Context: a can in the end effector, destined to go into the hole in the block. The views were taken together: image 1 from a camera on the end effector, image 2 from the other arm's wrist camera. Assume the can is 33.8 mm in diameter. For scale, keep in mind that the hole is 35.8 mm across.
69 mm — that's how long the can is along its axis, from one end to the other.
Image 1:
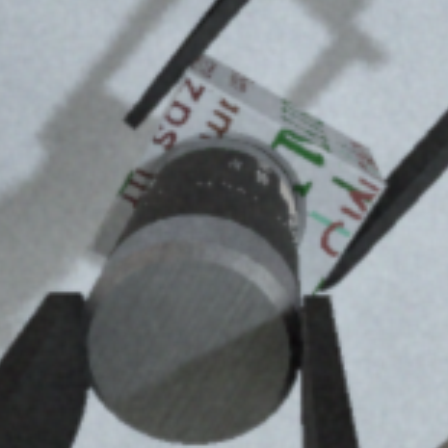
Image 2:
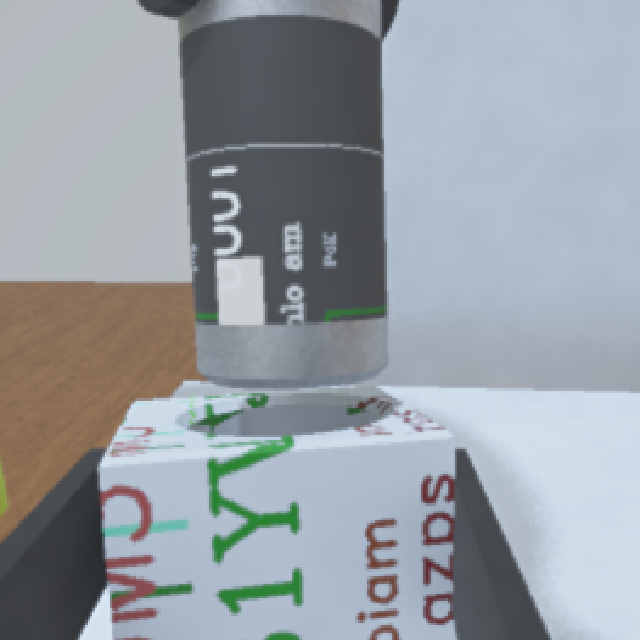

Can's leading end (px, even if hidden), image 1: (220, 209)
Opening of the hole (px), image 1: (222, 213)
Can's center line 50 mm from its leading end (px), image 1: (200, 300)
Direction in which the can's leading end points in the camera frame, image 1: [0.02, -0.30, 0.95]
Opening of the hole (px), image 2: (286, 412)
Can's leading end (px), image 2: (294, 376)
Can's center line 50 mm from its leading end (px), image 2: (283, 84)
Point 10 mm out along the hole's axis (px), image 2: (283, 357)
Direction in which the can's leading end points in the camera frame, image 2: [0.03, 0.99, 0.12]
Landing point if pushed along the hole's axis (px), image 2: (296, 414)
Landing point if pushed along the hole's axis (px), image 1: (222, 200)
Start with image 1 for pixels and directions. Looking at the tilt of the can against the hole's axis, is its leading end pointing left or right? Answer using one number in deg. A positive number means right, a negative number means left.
0
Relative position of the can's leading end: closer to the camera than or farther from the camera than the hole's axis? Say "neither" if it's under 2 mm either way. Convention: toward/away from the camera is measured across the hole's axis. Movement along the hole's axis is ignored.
Closer
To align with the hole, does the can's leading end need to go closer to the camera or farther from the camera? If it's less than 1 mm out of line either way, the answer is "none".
Farther
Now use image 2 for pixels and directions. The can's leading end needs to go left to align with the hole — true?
Yes
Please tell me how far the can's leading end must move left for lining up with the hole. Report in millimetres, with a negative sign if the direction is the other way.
2
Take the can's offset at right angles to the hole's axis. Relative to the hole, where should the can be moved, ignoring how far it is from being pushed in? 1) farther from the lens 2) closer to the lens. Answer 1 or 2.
1
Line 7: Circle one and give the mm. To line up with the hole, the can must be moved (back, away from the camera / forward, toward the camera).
Back, away from the camera, 3 mm
